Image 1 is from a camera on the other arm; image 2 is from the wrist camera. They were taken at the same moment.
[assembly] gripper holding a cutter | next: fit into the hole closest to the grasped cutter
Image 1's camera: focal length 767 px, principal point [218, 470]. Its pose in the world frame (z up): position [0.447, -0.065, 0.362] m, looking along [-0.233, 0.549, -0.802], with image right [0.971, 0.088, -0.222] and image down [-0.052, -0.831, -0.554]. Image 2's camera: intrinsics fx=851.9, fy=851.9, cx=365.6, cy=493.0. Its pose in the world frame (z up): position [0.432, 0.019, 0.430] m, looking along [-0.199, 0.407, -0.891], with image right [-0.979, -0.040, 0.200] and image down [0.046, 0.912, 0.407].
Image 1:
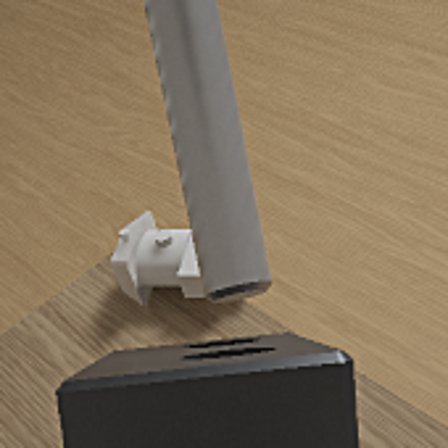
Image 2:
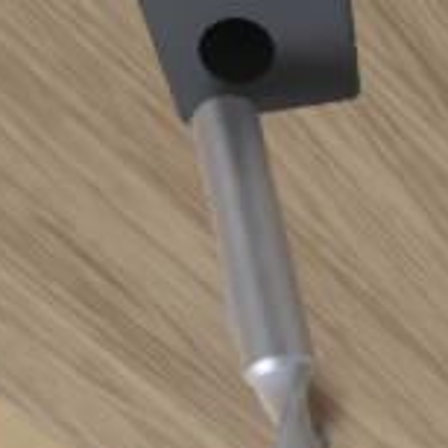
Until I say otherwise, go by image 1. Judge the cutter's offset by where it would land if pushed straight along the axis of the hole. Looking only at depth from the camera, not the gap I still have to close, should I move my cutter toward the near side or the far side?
Toward the near side.
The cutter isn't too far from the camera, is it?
Yes, it is.
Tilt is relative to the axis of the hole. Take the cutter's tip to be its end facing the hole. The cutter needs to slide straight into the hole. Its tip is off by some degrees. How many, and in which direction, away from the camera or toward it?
7 degrees, toward the camera.
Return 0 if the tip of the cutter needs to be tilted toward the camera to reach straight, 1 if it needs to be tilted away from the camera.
1
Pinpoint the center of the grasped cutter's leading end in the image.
[239, 296]
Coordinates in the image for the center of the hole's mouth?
[222, 343]
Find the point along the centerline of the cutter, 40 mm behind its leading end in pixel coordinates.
[185, 24]
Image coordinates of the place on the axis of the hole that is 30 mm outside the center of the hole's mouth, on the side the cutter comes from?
[199, 124]
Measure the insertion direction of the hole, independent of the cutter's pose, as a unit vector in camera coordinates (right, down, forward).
[0.10, 0.97, 0.22]
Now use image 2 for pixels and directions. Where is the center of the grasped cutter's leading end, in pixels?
[224, 115]
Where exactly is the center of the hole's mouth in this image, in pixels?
[237, 51]
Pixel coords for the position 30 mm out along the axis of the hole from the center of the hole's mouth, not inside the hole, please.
[250, 207]
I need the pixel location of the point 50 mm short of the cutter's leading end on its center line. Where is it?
[289, 408]
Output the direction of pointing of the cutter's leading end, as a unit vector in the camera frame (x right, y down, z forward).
[-0.23, -0.94, 0.26]
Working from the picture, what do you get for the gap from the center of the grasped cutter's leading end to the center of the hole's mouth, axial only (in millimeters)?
6 mm
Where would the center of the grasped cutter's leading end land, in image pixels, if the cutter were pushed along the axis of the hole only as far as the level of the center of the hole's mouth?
[222, 85]
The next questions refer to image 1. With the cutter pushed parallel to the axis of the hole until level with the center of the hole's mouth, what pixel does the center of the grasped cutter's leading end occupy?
[244, 339]
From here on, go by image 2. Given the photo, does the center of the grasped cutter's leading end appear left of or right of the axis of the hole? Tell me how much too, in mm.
Left, 3 mm
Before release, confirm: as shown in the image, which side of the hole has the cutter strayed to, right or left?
Left
